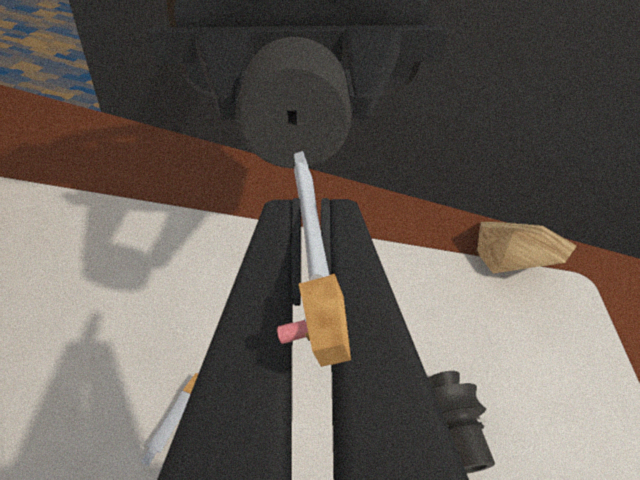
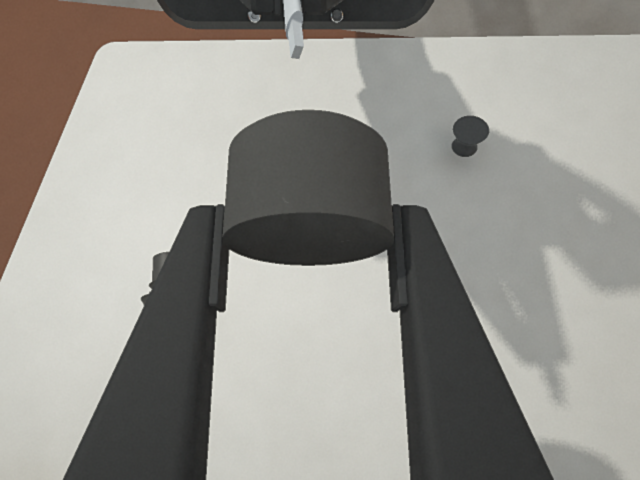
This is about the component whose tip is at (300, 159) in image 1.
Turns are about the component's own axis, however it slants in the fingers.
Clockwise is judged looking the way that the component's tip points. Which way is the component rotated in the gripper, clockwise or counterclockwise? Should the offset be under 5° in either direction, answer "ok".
Counterclockwise

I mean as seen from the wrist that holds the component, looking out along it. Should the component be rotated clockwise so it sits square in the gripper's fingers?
Yes
